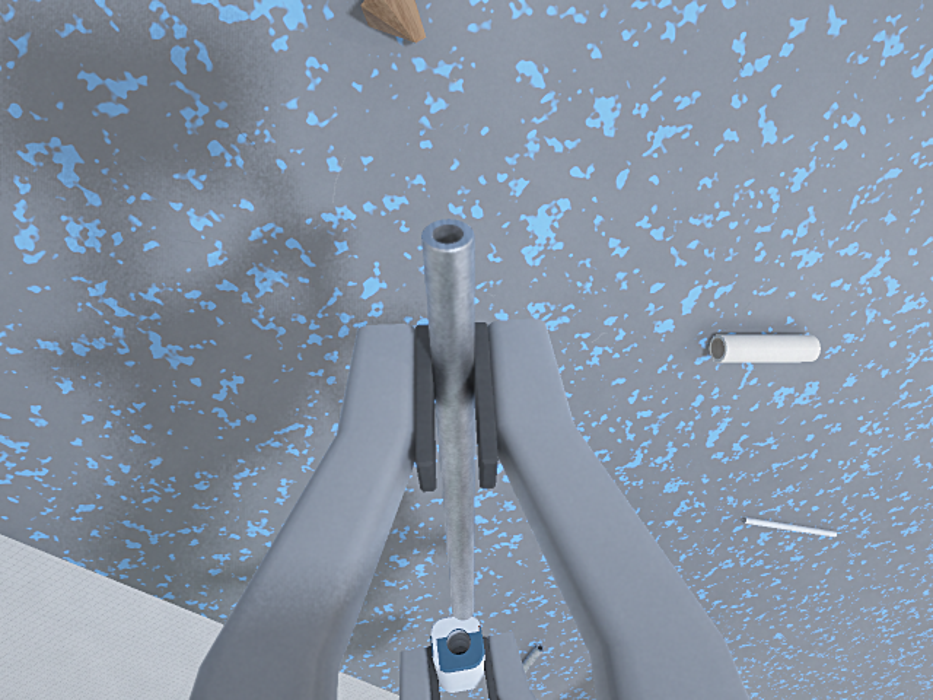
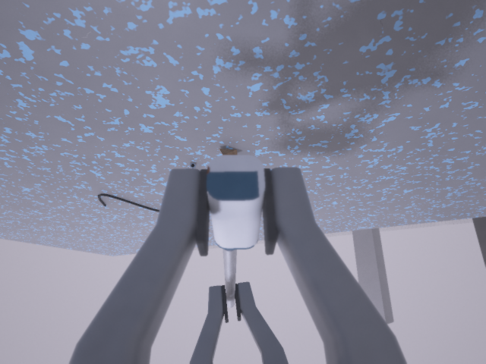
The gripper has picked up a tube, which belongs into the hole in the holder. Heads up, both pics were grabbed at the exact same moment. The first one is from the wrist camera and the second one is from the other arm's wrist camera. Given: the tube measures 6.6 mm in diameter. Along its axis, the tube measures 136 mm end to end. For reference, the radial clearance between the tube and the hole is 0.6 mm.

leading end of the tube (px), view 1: (462, 608)
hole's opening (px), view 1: (458, 641)
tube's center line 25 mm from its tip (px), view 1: (461, 576)
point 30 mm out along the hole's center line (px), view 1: (455, 614)
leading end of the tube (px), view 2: (229, 244)
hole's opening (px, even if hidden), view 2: (235, 230)
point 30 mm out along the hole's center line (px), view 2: (235, 258)
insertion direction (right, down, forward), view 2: [0.01, -0.56, -0.83]
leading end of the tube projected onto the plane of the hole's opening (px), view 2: (228, 222)
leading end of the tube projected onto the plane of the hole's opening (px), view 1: (464, 628)
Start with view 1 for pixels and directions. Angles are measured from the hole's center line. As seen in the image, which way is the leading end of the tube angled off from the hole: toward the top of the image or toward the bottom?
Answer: bottom
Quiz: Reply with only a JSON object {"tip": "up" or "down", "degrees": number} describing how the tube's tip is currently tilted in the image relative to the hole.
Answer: {"tip": "down", "degrees": 3}
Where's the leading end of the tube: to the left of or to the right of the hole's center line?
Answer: right
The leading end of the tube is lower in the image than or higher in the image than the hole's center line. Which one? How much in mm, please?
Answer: higher, 3.9 mm
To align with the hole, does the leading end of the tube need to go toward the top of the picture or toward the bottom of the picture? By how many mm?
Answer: down, 3.9 mm
